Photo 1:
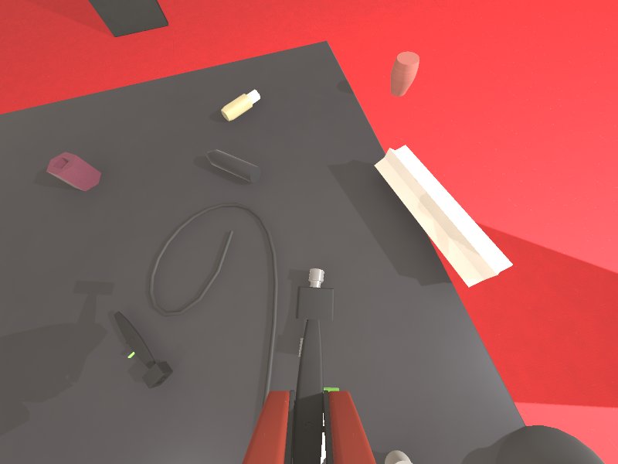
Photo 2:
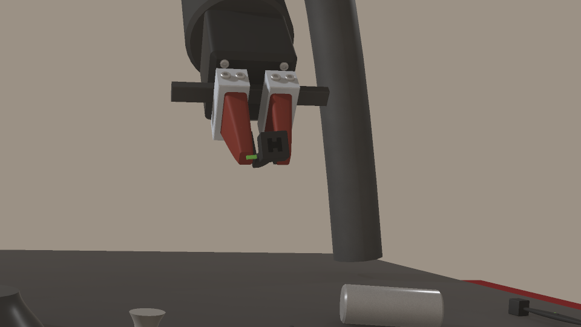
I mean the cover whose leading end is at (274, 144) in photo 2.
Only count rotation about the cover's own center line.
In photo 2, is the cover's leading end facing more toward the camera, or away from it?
toward
